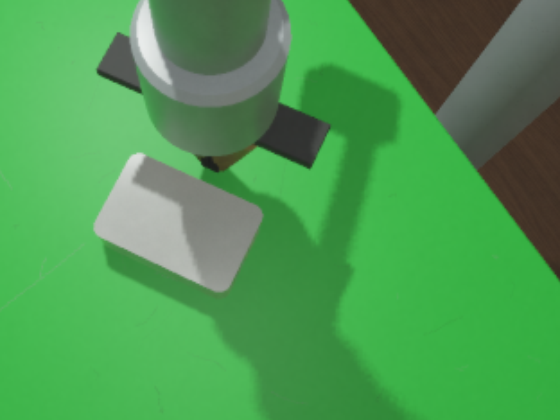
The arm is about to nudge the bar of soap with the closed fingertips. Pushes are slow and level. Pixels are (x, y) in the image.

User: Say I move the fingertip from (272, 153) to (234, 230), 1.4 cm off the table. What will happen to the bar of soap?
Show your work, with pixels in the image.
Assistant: In the image, it goes mostly down.
The center of mass is at (179, 226).
The push's line passes right of the center of mass.
Pushing down, right of the center of mass, turns it clockwise.
Answer: It slides, and turns clockwise by about 20° (seen from above).
